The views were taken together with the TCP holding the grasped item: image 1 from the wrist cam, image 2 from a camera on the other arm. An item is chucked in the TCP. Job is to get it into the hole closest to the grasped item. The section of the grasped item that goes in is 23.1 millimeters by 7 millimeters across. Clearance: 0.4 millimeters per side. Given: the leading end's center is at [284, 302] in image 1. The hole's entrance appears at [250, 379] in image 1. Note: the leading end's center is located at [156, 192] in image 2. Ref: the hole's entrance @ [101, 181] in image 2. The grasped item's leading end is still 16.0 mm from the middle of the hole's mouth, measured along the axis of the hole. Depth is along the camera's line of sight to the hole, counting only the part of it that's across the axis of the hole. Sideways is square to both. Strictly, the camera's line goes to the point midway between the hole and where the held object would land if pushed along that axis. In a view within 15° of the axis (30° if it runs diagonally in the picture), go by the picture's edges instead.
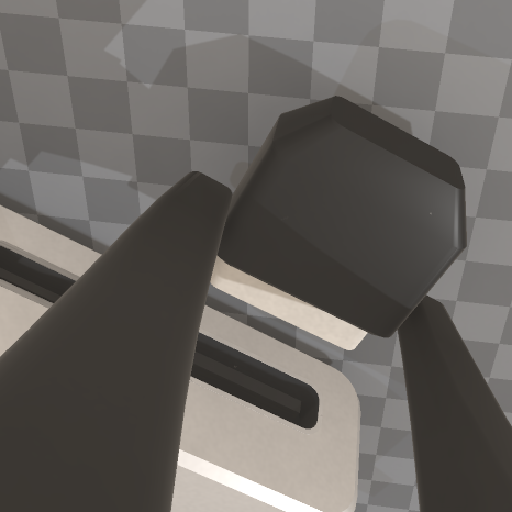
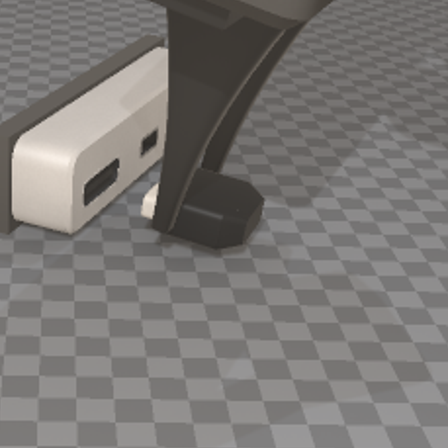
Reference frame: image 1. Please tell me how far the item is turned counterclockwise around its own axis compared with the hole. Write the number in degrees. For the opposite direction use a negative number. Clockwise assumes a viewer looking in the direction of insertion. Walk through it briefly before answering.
Across its leading end, its midline runs from [209, 267] to [355, 337]
Matched to the hole, that would run from [209, 267] to [355, 336]
So it's rolled about 1° clockwise
Answer: -1
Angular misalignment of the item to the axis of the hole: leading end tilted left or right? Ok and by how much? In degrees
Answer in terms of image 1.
right, 3°
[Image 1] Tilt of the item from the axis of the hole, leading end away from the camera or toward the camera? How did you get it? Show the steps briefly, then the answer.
If it were straight, the item would be seen about 48° from end-on
It's seen about 52° from end-on
Its rear end leans 52 - 48 = 4° away from the camera, so its leading end points toward the camera
Answer: toward
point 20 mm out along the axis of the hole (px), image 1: [318, 300]
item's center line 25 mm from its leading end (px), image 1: [379, 168]
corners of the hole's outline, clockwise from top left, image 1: [186, 325], [320, 390], [315, 434], [171, 367]
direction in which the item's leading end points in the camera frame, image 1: [-0.49, 0.77, 0.41]
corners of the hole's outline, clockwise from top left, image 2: [83, 184], [119, 155], [118, 179], [82, 209]
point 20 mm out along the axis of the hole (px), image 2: [165, 196]
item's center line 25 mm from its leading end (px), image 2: [239, 216]
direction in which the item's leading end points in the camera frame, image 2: [-0.91, -0.29, 0.29]
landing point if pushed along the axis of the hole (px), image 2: [106, 180]
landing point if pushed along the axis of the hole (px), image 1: [232, 365]
